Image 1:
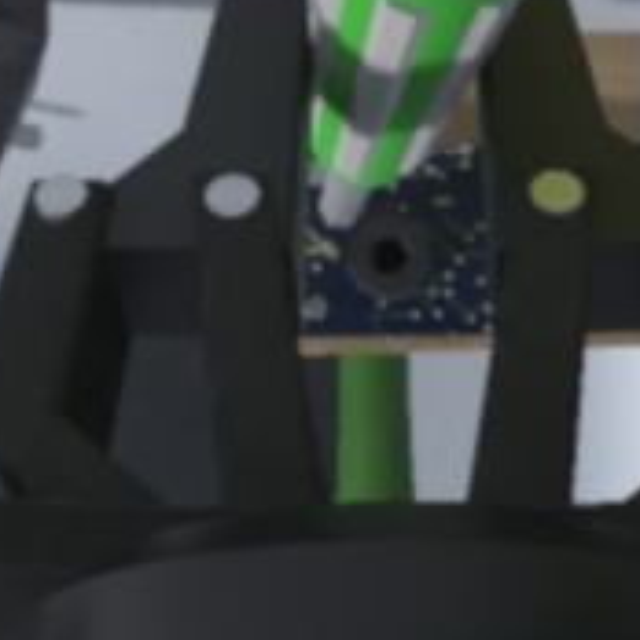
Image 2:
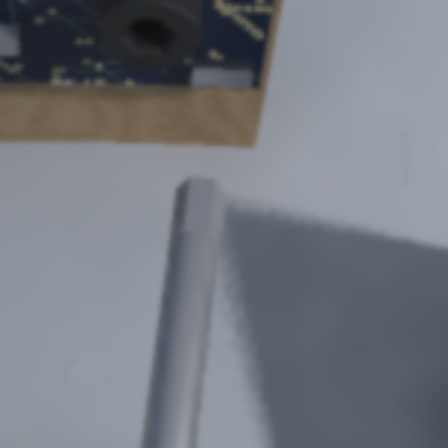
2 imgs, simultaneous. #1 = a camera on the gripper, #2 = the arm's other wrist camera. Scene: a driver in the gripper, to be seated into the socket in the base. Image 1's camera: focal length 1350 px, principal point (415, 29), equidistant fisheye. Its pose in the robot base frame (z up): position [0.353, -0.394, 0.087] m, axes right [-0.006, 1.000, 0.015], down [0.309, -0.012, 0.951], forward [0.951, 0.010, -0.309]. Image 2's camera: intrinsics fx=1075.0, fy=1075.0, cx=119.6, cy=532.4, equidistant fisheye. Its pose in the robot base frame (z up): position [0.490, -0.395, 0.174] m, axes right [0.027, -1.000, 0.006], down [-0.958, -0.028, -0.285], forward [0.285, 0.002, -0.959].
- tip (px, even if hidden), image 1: (339, 208)
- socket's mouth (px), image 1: (389, 253)
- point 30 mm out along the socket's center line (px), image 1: (387, 227)
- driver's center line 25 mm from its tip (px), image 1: (349, 181)
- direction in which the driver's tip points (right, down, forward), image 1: [-0.11, 0.30, 0.95]
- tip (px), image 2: (201, 188)
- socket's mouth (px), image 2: (148, 37)
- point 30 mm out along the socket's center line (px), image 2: (145, 193)
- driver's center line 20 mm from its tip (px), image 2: (186, 307)
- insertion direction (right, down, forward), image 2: [0.03, -0.96, 0.29]
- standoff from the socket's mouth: 26 mm
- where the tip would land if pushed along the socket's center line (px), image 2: (199, 56)
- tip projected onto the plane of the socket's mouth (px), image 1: (346, 233)
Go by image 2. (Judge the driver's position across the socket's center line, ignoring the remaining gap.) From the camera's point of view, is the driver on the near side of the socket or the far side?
The far side.
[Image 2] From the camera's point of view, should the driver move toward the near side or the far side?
Toward the near side.
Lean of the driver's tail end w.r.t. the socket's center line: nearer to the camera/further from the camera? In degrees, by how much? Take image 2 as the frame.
1° nearer
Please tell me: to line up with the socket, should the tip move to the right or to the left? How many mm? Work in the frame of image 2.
8 mm left
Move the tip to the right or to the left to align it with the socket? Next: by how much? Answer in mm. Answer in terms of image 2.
8 mm left
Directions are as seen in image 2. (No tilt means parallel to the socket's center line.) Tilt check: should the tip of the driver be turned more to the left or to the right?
left
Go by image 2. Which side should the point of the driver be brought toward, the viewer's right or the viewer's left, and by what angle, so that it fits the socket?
The viewer's left, 6°
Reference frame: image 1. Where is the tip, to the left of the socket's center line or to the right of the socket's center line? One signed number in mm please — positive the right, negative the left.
-8
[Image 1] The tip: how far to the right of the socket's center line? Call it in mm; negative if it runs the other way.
-8
